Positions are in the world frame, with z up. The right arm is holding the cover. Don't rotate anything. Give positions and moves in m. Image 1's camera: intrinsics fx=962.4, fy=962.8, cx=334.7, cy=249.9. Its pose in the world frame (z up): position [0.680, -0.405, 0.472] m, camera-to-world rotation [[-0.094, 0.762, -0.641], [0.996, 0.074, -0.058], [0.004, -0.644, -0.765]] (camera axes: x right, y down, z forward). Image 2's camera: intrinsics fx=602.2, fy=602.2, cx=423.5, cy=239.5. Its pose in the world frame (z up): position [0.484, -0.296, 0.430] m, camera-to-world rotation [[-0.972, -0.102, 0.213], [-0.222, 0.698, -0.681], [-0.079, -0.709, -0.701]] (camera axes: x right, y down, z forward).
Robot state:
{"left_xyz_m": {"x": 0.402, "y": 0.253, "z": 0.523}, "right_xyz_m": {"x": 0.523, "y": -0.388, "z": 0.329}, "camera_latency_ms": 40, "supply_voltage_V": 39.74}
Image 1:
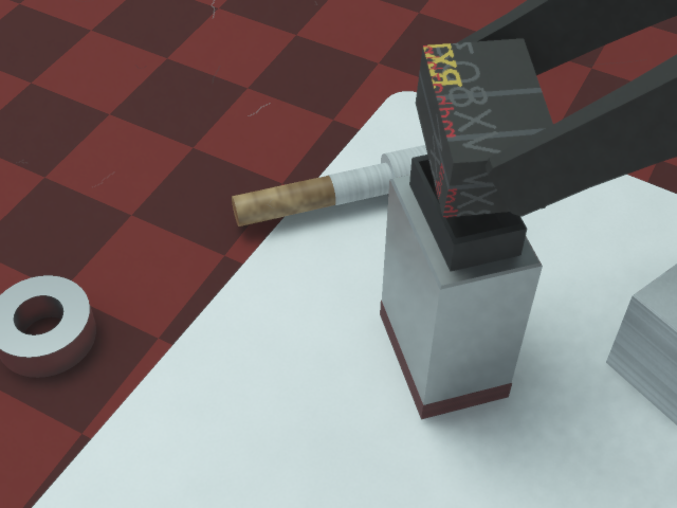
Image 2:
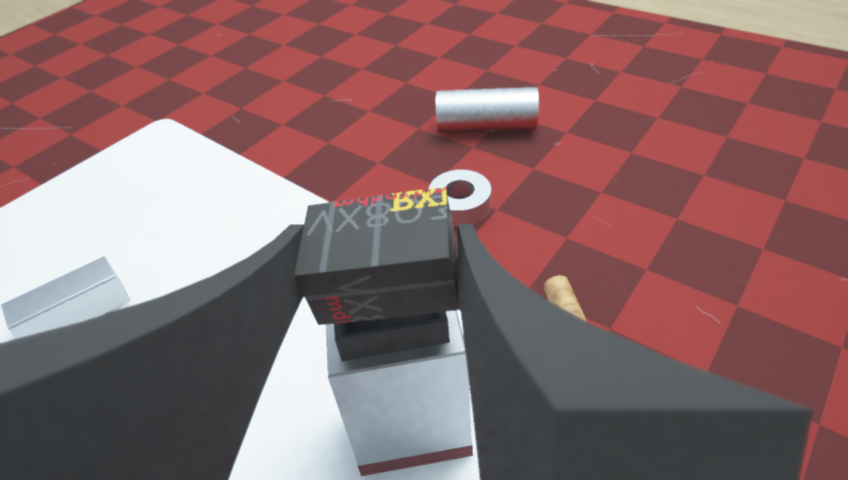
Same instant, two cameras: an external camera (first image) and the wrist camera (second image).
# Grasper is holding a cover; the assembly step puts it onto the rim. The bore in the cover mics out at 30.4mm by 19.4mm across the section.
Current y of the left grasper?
0.253

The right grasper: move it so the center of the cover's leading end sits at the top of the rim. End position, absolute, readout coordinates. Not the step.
{"x": 0.525, "y": -0.389, "z": 0.319}

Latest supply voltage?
39.74 V
